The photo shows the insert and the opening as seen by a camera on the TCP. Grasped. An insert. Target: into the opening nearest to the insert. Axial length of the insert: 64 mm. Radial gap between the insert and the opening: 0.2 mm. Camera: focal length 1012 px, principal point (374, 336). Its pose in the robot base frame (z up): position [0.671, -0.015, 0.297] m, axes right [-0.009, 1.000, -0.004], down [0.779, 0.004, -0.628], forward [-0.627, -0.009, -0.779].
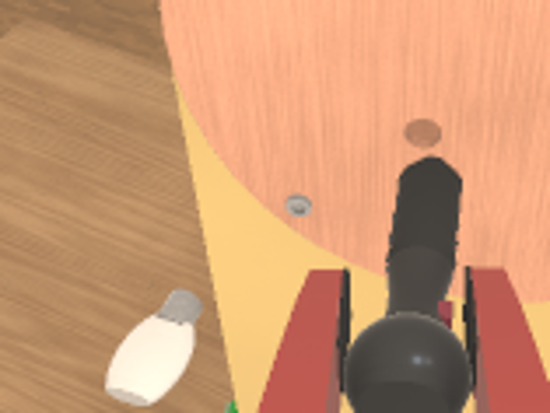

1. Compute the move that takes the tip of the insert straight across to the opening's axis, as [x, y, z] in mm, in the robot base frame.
[-0.3, -2.6, 2.7]
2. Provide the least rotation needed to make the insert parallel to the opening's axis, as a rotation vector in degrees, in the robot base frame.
[0, 4, 0]
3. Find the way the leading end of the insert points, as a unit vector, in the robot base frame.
[-0.99, 0.10, -0.07]
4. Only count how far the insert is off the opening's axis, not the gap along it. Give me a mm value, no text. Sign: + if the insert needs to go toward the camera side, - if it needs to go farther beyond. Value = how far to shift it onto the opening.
2.5
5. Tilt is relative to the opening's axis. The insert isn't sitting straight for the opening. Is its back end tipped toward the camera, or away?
Toward
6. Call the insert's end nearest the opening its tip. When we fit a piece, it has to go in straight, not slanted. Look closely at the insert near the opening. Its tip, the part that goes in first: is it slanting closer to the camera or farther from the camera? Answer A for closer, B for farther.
B
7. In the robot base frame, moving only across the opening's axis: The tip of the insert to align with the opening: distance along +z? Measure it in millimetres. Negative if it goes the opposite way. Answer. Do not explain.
2.7
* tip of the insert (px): (432, 170)
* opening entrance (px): (423, 133)
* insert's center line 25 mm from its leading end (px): (422, 251)
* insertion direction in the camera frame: [0.11, -0.77, 0.62]
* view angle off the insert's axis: 38 degrees
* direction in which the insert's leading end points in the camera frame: [0.11, -0.73, 0.68]
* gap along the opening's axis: 8.1 mm
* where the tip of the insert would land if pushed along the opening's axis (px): (434, 144)
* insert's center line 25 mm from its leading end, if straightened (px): (422, 258)
